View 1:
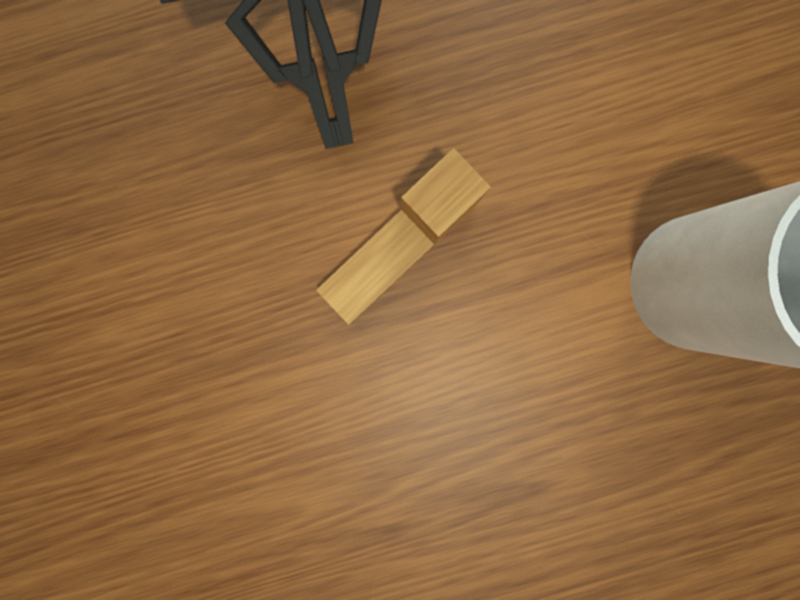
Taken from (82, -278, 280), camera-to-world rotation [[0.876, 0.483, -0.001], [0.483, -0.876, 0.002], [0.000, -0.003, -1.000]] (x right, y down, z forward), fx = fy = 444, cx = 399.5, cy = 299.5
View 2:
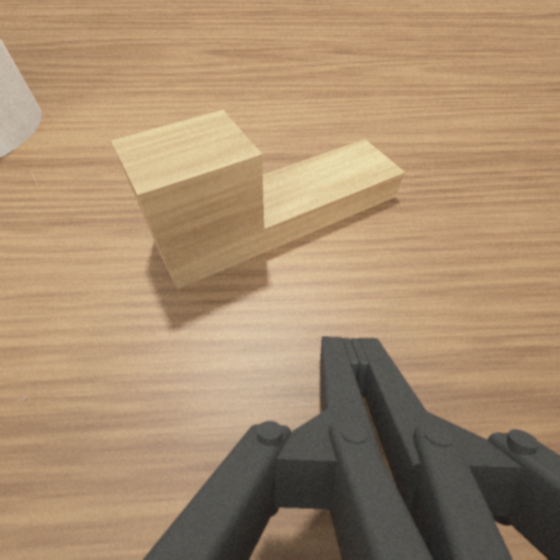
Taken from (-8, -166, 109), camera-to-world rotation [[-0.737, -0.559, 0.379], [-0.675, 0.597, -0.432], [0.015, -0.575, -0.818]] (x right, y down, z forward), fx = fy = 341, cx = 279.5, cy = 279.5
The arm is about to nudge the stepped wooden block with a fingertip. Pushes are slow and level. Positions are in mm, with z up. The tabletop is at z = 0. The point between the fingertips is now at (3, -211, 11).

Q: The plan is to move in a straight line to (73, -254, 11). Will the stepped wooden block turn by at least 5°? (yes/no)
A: yes

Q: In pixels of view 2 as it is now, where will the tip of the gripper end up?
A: (276, 185)

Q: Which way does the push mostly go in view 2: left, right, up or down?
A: up

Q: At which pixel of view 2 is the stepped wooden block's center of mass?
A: (247, 199)

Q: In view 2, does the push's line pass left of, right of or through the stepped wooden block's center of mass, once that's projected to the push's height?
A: Right of it

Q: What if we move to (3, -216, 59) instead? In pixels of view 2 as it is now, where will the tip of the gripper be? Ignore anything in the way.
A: (405, 238)
